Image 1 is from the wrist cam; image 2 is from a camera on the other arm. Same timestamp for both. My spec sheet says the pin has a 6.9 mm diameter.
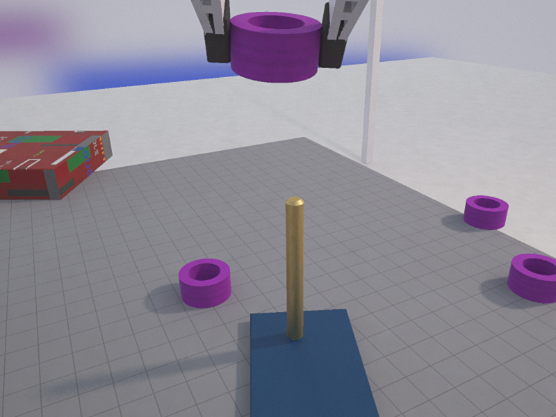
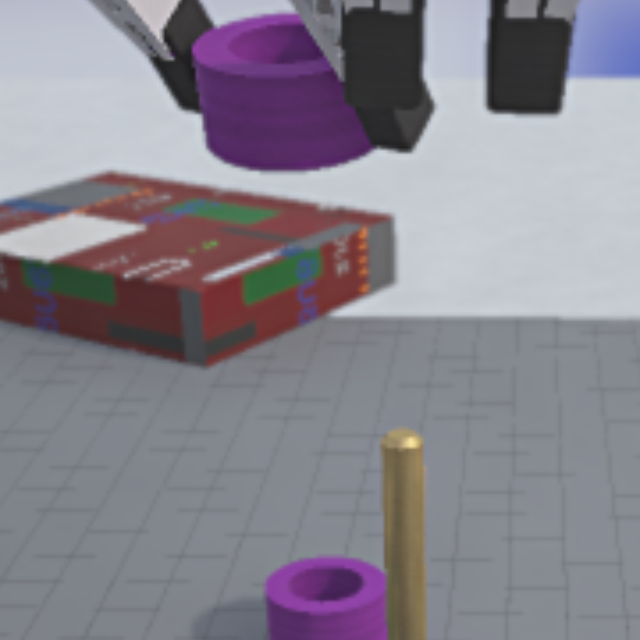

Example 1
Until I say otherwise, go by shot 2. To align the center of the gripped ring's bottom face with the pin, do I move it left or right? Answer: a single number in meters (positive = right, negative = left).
+0.014

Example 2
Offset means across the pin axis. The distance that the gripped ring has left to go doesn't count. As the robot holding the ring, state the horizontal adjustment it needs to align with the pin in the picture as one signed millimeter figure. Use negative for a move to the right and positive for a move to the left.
-14 mm

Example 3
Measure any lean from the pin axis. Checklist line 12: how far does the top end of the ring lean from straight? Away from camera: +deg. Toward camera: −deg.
-10°

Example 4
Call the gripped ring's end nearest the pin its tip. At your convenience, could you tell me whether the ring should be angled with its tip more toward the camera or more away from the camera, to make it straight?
Toward

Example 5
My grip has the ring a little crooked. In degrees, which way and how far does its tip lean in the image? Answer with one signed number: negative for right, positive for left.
-2°

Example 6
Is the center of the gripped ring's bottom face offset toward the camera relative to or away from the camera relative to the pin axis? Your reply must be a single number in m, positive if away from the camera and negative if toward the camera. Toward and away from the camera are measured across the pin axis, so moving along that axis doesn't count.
-0.010

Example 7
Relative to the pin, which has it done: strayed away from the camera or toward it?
toward
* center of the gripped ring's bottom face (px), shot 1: (274, 68)
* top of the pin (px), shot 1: (294, 198)
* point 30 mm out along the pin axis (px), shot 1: (294, 118)
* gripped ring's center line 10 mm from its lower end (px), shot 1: (275, 33)
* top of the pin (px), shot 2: (402, 433)
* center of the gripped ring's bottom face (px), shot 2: (296, 136)
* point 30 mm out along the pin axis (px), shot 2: (397, 249)
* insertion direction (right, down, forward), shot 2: [0.00, 0.88, 0.47]
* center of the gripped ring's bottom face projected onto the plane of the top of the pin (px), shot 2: (314, 459)
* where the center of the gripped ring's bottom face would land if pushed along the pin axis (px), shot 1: (277, 217)
